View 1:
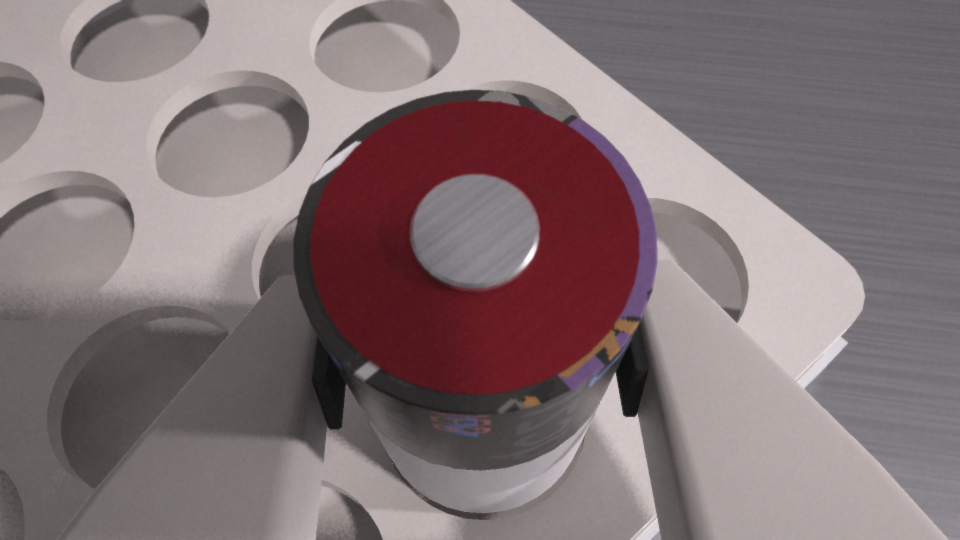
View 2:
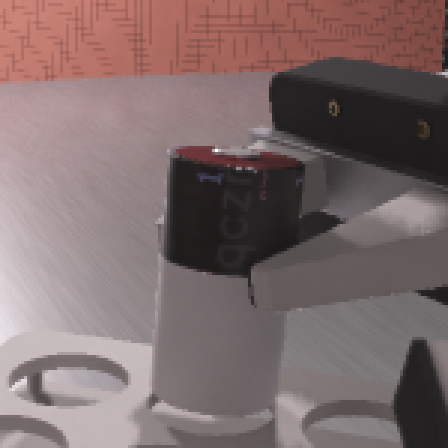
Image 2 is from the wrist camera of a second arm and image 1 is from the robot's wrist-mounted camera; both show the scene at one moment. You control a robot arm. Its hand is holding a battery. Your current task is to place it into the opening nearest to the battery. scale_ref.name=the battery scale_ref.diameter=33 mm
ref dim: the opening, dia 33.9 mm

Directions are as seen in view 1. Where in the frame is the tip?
[482, 407]
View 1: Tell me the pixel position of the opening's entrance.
[484, 415]
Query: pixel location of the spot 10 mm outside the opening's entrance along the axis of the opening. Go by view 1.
[482, 394]
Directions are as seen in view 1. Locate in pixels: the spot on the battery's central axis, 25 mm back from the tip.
[480, 359]
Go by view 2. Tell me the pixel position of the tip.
[213, 390]
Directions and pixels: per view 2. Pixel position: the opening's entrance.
[212, 403]
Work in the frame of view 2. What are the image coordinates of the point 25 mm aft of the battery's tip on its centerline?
[223, 298]
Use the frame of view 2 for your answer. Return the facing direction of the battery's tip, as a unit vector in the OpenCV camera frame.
[-0.06, 0.93, 0.36]
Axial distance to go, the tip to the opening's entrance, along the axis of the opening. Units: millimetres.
4 mm
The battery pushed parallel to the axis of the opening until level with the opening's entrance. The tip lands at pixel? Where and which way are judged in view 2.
[212, 404]
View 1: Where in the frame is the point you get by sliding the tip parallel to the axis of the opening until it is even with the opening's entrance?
[482, 415]
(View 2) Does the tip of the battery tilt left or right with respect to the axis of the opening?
left
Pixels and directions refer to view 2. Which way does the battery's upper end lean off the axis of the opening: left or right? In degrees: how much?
3° right
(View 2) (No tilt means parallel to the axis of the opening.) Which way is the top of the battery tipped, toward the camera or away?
away
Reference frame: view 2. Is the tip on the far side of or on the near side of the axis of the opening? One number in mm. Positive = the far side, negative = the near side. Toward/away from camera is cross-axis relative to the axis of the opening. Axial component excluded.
0
